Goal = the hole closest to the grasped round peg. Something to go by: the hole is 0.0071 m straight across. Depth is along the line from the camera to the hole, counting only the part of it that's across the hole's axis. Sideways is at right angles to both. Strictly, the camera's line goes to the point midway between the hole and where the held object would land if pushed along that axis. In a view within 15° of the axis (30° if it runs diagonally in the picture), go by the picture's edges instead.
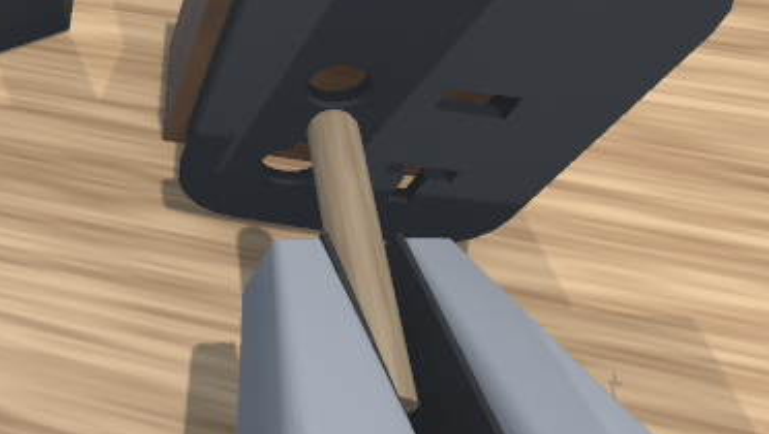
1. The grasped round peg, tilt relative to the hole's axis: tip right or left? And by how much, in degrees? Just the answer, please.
5° left

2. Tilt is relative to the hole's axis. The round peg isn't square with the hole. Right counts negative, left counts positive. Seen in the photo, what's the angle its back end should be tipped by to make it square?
5°

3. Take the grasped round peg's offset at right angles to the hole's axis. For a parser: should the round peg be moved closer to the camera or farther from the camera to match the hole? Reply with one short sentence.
It should be moved closer to the camera.

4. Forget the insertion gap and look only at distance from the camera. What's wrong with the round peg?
Too far from the camera.

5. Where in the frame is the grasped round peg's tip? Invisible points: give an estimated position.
[329, 114]

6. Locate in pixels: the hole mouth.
[338, 87]

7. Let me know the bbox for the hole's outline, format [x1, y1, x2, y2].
[307, 68, 369, 105]

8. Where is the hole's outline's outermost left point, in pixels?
[307, 90]

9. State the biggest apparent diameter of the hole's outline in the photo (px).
62

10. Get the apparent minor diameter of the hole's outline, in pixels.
36

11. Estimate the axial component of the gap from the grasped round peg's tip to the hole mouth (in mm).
3

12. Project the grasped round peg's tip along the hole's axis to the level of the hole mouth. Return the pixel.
[328, 100]
